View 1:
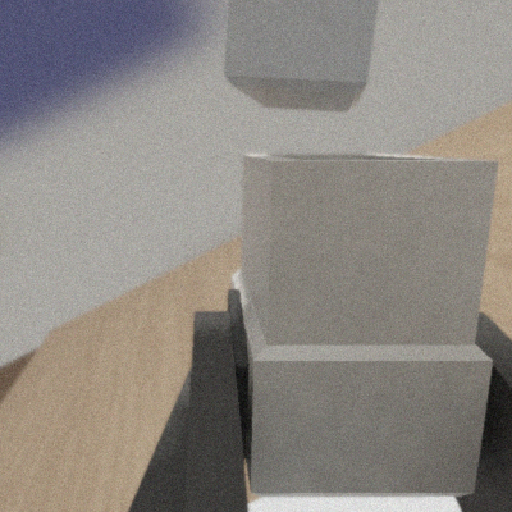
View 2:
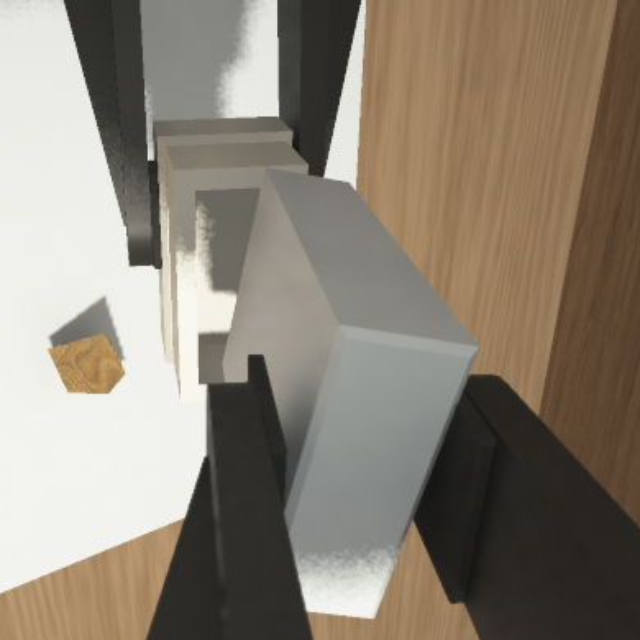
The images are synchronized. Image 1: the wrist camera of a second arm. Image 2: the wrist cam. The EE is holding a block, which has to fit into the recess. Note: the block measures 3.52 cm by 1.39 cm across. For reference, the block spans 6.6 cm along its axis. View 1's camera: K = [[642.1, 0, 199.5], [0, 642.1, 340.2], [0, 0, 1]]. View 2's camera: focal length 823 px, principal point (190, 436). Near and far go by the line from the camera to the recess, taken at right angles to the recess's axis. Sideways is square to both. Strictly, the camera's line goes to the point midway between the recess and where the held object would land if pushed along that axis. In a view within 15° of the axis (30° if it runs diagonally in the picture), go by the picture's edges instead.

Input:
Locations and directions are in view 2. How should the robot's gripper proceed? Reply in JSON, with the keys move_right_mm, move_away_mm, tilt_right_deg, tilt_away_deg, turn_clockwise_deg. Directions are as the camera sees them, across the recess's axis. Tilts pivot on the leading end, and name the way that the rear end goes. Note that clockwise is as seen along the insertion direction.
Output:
{"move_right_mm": -7.7, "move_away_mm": 1.9, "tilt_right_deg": 3, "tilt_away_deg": 2, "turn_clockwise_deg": -11}
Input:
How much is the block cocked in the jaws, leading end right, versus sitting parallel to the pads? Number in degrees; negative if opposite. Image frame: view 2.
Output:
0
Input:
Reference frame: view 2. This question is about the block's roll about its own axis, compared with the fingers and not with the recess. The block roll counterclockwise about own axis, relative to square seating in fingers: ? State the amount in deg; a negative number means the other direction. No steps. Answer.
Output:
-11
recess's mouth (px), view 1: (339, 156)
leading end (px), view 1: (301, 101)
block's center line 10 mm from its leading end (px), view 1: (310, 12)
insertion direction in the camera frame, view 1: [0.00, 0.96, 0.29]
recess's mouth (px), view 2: (240, 291)
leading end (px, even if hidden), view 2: (281, 276)
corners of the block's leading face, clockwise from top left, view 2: (268, 172), (341, 185), (292, 367), (227, 357)
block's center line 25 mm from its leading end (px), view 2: (302, 335)
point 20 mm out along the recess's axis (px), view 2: (258, 336)
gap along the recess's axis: 6.6 mm
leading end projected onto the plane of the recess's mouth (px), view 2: (274, 263)
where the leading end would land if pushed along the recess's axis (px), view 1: (299, 157)
